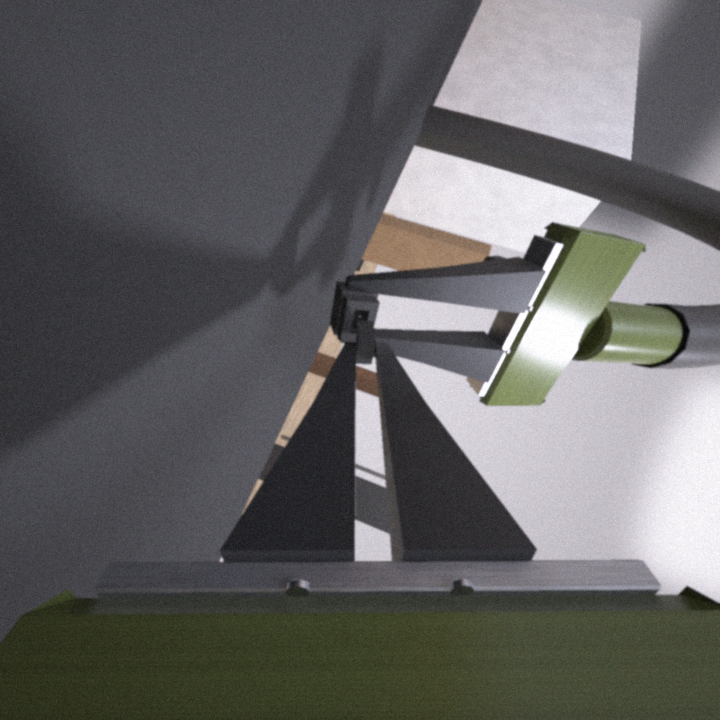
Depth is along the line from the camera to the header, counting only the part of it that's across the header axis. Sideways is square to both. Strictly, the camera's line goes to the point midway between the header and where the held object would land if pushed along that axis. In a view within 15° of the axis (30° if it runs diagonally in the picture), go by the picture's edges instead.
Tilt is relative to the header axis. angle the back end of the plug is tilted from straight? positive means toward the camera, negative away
-8°
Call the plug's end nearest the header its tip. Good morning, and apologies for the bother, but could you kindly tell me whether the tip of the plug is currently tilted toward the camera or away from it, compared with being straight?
Toward
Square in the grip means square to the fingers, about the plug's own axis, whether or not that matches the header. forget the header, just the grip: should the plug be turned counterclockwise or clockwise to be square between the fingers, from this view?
counterclockwise
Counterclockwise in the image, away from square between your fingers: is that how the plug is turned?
No
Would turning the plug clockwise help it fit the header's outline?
Yes.
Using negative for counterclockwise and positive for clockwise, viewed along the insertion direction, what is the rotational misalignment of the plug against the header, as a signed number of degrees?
-8°
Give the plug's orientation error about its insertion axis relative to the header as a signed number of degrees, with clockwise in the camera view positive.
-8°
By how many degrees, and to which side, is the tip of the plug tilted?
19° to the right
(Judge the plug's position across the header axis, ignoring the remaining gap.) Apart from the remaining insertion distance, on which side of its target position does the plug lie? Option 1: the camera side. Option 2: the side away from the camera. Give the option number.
2
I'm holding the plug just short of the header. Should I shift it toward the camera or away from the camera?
I should shift it toward the camera.
